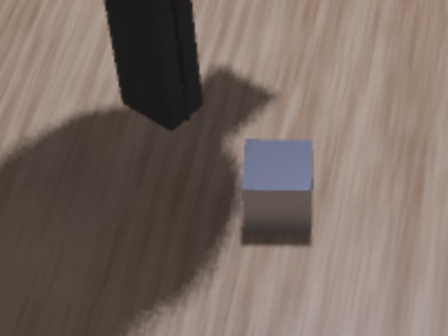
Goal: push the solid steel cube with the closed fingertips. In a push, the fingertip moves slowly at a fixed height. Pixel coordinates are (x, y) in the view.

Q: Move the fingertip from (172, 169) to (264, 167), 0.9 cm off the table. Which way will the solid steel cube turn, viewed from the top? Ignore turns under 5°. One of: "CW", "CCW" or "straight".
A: CW
